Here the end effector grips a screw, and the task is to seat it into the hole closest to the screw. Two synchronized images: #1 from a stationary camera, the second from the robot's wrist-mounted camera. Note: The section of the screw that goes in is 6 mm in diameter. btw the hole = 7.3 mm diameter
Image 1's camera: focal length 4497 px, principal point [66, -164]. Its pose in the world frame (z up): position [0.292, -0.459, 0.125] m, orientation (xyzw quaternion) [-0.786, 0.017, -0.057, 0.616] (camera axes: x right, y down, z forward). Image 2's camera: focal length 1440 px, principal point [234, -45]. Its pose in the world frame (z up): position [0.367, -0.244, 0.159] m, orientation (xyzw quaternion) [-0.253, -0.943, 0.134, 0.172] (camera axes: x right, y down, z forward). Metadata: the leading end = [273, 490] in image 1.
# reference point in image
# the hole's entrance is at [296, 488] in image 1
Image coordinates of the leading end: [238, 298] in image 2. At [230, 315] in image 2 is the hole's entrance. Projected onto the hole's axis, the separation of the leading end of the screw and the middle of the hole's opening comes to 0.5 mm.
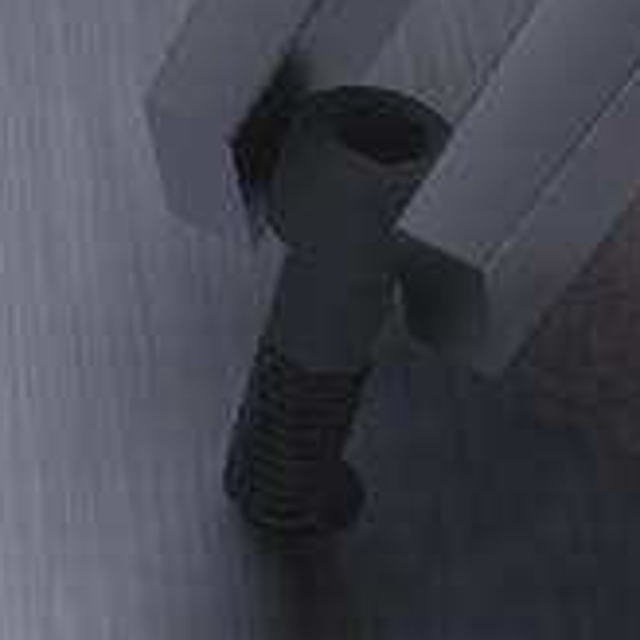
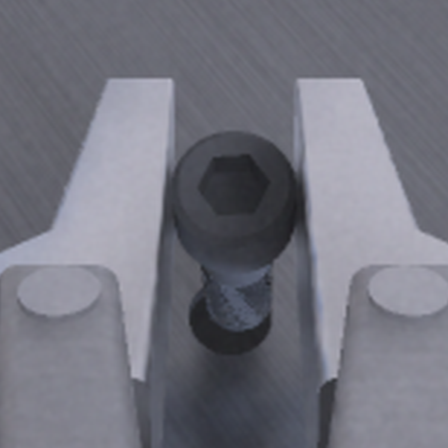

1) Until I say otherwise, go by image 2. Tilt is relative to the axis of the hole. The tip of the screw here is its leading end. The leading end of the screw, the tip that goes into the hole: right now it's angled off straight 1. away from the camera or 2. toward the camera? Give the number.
1
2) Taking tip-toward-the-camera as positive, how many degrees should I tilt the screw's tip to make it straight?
7.0 degrees
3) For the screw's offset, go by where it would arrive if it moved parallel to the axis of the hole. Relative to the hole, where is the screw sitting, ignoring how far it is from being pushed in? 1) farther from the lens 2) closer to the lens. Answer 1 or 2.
1
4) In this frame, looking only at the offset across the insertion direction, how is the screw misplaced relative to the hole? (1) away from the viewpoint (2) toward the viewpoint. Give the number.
1
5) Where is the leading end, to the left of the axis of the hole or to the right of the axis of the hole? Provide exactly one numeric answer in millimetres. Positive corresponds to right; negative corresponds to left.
0.6
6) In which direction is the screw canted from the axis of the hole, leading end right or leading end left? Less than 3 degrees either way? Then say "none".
none
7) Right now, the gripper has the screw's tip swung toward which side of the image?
Right
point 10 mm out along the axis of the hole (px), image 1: [321, 351]
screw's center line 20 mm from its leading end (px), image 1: [363, 193]
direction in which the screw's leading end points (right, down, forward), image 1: [-0.20, 0.83, 0.53]
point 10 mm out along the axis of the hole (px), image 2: [233, 259]
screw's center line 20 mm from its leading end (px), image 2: [234, 205]
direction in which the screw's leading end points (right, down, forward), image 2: [0.02, 0.55, 0.84]
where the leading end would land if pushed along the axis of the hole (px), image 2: [238, 301]
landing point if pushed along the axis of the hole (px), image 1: [272, 497]
